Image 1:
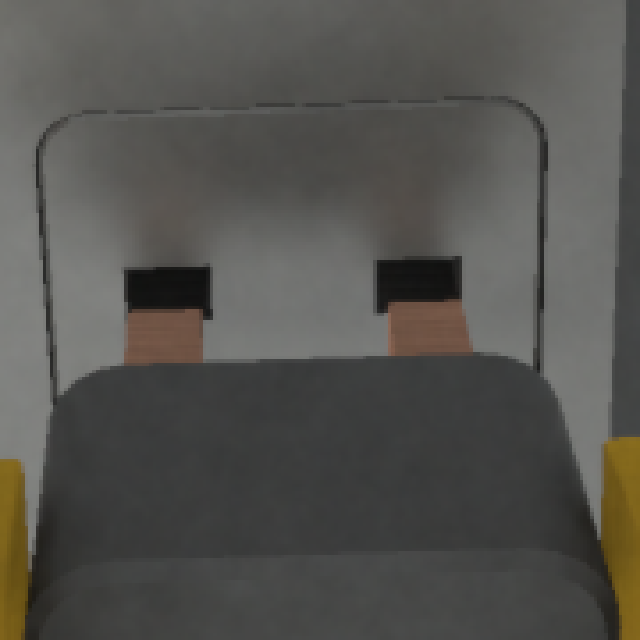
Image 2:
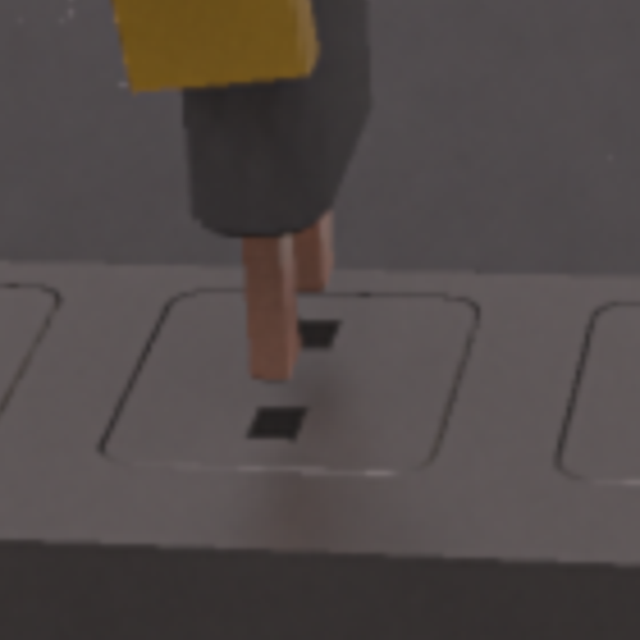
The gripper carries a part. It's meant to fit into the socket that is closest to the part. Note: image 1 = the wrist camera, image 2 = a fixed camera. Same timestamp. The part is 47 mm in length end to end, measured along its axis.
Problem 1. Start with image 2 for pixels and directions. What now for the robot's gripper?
It's lined up and straight, so push it straight in.
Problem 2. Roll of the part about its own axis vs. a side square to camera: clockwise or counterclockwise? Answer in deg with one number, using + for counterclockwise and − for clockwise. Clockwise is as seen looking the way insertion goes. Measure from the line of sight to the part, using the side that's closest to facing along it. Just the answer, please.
-11
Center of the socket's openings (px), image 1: (293, 289)
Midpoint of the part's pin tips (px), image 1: (294, 324)
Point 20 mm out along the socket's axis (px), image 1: (303, 402)
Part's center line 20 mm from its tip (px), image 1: (304, 444)
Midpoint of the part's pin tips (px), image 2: (293, 324)
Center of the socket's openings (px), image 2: (295, 377)
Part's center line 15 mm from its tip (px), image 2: (285, 194)
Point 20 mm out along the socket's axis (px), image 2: (285, 204)
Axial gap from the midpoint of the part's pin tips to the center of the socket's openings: 6.2 mm
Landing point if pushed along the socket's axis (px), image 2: (296, 378)
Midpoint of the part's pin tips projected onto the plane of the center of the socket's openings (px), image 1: (291, 291)
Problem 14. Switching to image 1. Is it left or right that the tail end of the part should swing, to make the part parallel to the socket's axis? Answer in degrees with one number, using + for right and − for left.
0
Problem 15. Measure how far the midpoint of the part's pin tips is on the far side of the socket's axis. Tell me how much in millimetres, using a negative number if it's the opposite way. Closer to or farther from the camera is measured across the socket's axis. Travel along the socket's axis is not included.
0.2
